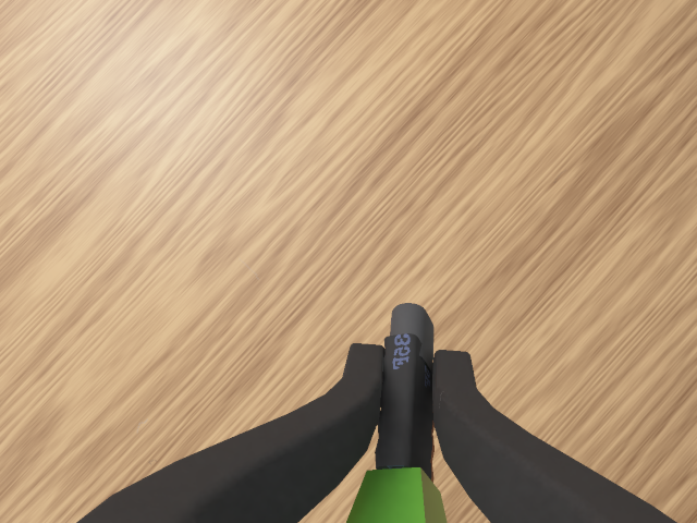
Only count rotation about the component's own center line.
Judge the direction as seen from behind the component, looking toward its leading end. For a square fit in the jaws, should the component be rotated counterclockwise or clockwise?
clockwise
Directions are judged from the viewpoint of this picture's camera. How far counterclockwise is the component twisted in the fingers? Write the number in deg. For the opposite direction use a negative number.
21
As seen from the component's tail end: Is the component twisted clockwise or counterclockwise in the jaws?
counterclockwise
